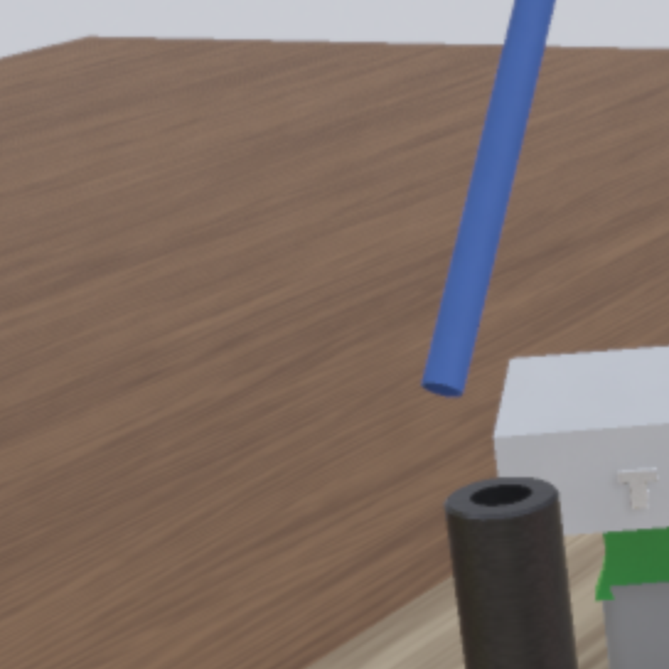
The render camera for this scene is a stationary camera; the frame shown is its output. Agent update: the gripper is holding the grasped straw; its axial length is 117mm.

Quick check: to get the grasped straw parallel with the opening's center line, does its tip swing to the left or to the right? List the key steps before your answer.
Tip at (441, 390)
30 mm back along its center line: (504, 127)
If it were straight, that would be at (405, 102)
The difference has a component of 97.3 px to the right
At about 9.81 px/mm, that's 97.3 / 9.81 = 9.9 mm
Its top leans asin(9.9 / 30) = 19° that way, so its tip points to the left
Answer: right
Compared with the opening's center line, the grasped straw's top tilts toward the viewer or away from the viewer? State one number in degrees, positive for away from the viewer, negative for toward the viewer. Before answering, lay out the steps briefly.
If it were straight, the grasped straw would be seen about 73° from end-on
It's seen about 106° from end-on
Its top leans 106 - 73 = 33° away from the viewer, so its tip points toward the viewer
Answer: 33
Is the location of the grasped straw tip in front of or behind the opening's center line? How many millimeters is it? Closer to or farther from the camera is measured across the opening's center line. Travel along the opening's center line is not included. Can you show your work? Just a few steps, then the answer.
Tip at (441, 390), opening at (501, 495)
Gap along the axis ≈ 10.6 mm
Pushed straight in, it lands at (454, 485)
Its miss has a component of 15.1 px away from the viewer
Scale that way ≈ 3.19 px/mm
Offset = 15.1 / 3.19 = 4.7 mm
Answer: behind, 4.7 mm
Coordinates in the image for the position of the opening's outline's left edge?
(469, 498)
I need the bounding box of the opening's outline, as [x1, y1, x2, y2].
[470, 484, 532, 506]
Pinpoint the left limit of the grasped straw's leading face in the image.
(421, 385)
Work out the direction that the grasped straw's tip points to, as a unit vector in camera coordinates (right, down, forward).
[-0.18, 0.95, -0.27]
